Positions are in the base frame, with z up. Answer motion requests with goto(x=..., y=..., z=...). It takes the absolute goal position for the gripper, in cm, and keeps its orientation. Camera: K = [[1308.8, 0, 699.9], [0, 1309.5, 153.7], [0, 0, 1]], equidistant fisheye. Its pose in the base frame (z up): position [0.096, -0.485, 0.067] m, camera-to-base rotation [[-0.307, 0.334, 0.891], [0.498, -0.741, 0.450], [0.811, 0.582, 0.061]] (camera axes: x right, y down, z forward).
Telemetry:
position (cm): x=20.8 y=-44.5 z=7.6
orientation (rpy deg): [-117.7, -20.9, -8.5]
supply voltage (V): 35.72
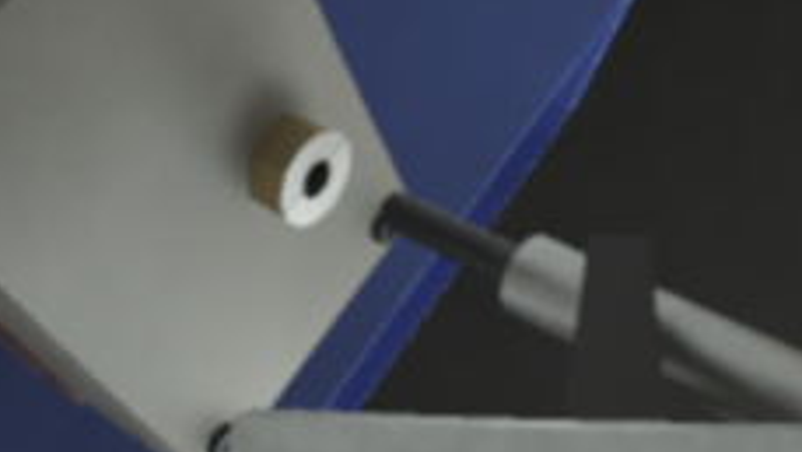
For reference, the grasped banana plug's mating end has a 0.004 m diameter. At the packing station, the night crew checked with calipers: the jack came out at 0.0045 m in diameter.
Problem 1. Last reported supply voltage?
35.72 V
